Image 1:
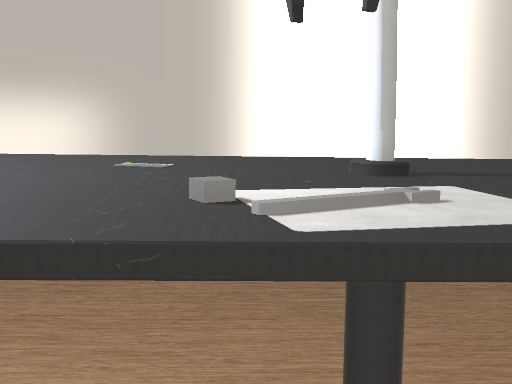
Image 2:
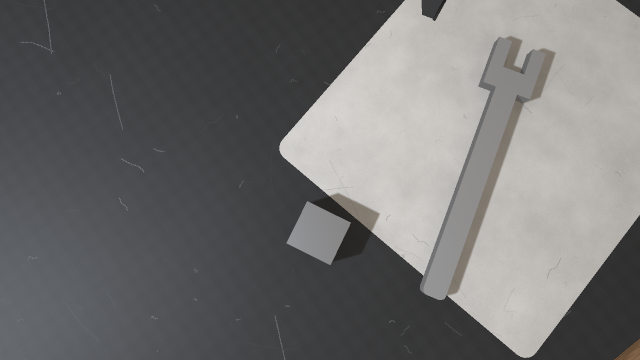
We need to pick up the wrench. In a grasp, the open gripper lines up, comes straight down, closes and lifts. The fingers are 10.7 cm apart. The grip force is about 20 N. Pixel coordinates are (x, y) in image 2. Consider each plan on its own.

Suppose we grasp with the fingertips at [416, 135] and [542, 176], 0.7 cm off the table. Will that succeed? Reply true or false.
true

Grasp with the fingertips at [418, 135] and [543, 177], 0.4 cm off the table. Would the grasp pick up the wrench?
Yes.

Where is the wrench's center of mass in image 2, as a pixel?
[480, 155]
